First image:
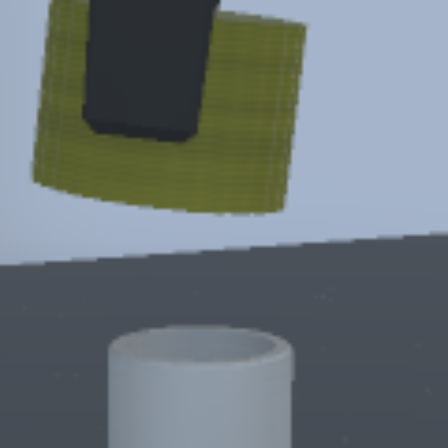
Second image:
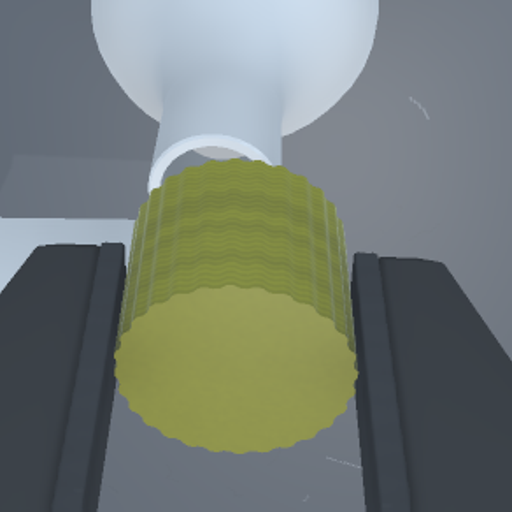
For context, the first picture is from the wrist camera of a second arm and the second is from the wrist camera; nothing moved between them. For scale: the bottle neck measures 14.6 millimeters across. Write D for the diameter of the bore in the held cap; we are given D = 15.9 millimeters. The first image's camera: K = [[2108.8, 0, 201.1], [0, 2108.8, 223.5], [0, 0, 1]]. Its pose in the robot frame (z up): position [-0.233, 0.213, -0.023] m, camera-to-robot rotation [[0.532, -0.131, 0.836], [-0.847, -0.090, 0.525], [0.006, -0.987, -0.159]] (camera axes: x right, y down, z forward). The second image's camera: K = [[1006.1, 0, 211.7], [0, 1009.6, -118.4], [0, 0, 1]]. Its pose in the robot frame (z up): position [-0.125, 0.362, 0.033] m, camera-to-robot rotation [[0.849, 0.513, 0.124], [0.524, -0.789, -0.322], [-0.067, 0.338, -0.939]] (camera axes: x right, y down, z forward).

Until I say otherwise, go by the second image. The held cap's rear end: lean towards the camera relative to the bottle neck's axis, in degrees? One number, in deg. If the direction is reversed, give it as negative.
-6
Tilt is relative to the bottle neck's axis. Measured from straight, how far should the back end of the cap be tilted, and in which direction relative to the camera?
6°, toward the camera
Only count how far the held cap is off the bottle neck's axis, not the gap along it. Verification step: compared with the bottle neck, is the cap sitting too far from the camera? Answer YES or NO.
NO
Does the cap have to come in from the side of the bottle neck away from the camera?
No
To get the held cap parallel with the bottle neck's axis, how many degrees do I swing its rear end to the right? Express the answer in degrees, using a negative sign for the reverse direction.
-2
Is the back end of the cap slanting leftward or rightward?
It slants rightward.
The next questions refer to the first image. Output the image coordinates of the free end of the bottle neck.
(200, 344)
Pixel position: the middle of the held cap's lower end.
(158, 191)
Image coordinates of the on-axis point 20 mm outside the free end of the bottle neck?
(202, 94)
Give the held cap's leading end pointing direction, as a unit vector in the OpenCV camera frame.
[-0.12, 0.98, 0.14]
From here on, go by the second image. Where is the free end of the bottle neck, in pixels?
(214, 193)
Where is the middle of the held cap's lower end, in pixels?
(238, 240)
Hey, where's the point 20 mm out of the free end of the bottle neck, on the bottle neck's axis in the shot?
(199, 332)
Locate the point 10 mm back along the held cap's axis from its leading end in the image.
(236, 327)
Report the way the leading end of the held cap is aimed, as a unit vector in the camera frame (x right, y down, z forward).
[0.04, -0.44, 0.90]
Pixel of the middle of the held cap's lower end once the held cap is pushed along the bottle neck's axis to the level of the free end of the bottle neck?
(243, 167)
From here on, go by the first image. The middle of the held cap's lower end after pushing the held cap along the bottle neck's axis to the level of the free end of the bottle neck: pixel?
(157, 335)
